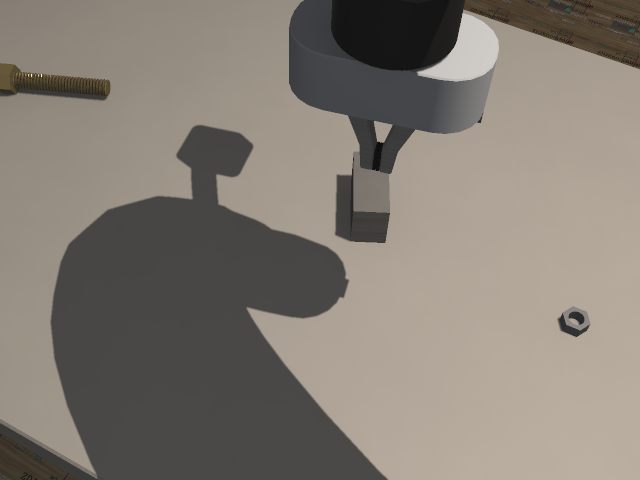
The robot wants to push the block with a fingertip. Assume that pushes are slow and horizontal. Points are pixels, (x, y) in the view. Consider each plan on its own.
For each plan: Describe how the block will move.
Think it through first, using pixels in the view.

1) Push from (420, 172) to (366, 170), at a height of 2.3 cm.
Center of mass: (369, 196)
Looking along the push, its line passes 2.7 cm right of the center of mass.
Pushing on the right turns it counterclockwise.
Answer: It slides, and turns counterclockwise by about 35° (seen from above).

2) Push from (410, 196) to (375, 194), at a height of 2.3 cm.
Center of mass: (369, 196)
The line of the push goes through the center of mass.
That leaves almost no lever to turn it.
Answer: It slides along with almost no turn.
